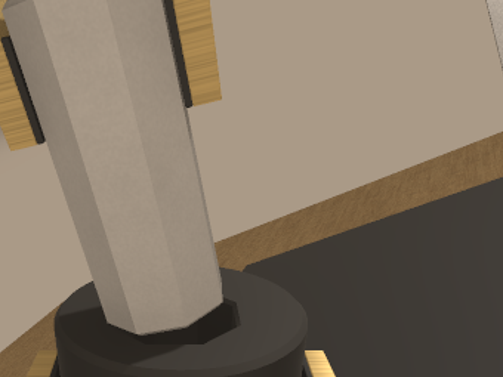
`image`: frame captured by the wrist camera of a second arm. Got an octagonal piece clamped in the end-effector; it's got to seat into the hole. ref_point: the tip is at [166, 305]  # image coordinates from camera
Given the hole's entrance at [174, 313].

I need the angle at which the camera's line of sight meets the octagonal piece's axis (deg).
64°
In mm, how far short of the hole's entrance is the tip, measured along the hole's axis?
3.6 mm
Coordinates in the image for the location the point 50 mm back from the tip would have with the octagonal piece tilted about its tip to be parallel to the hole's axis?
[163, 93]
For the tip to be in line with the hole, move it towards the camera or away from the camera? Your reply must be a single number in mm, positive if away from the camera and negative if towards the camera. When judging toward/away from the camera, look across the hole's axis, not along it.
2.4
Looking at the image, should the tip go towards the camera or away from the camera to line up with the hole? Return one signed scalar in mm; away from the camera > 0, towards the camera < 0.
2.4
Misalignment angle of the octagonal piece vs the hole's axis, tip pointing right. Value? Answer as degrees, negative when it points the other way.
13
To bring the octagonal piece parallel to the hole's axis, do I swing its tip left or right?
Left
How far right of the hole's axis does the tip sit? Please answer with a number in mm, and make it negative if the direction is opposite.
-2.2
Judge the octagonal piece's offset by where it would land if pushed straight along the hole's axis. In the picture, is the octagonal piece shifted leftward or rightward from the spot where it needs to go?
It's shifted leftward.
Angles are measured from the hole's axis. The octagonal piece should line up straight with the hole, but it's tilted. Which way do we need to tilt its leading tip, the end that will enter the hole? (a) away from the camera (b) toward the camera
b
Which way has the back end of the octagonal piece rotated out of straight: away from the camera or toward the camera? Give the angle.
Toward the camera, 2°
